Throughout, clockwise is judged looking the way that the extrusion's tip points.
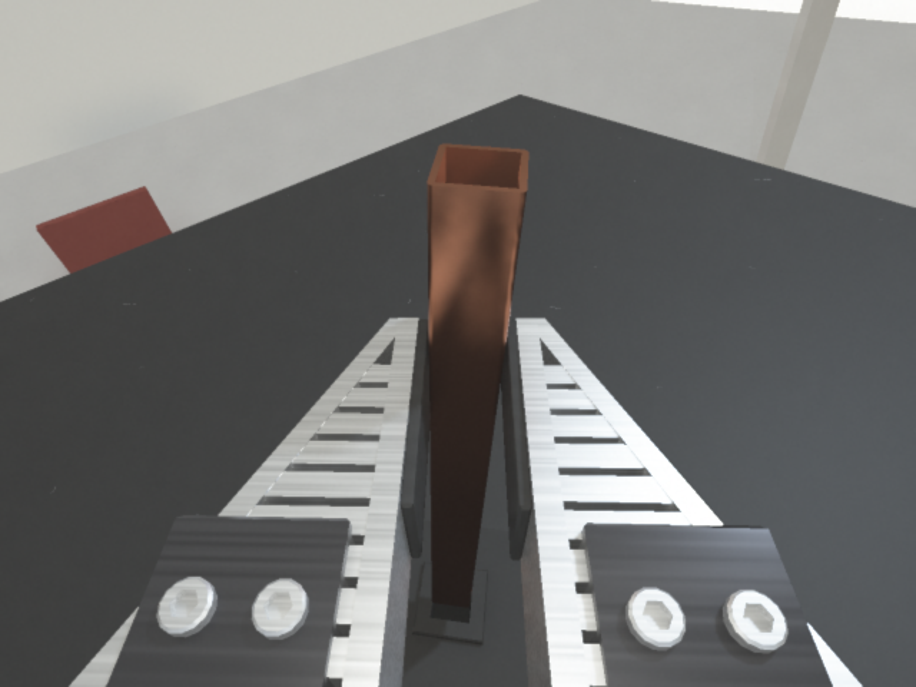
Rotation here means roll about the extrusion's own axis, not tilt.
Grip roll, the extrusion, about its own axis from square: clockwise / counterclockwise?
Clockwise
